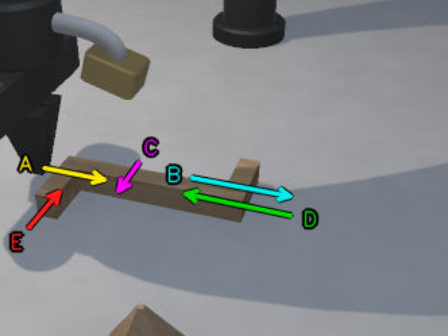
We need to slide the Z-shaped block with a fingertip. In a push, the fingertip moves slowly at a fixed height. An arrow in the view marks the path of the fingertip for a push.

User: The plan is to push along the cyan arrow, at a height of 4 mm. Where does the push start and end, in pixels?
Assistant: From [192, 178] to [290, 196]

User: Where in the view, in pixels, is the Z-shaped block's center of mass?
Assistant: [151, 187]

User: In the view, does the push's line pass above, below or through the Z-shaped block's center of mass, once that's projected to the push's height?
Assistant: Above it

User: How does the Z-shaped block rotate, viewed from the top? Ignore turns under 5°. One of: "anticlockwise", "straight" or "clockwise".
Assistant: clockwise
